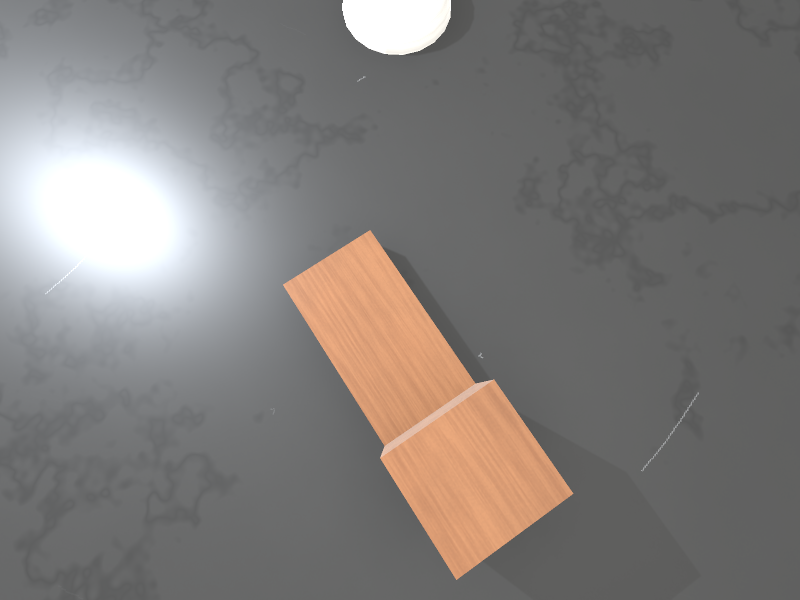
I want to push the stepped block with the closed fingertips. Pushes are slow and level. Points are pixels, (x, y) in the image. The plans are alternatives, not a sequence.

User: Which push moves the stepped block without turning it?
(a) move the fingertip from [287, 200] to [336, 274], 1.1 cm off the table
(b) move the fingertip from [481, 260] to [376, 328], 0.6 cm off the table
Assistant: (a)
